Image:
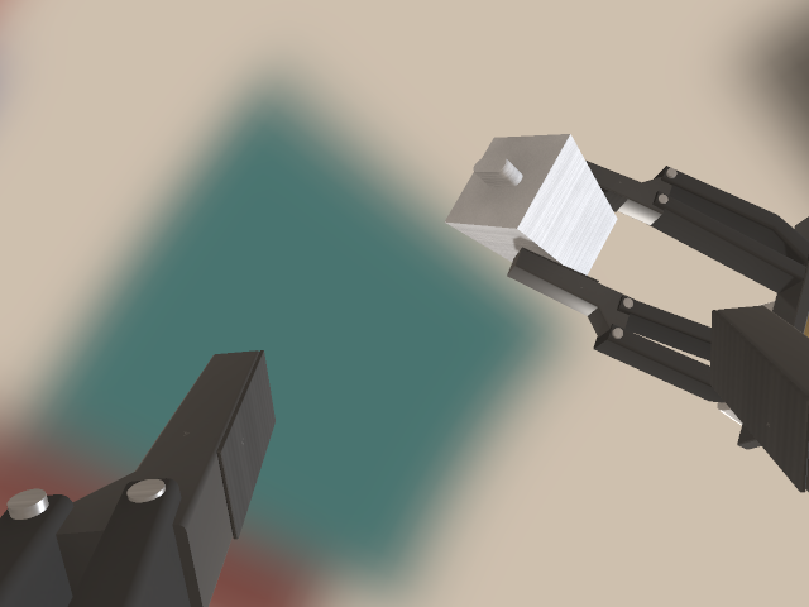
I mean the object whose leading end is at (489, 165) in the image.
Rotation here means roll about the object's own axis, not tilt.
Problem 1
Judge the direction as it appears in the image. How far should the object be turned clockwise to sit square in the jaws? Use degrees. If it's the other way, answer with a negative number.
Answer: -11
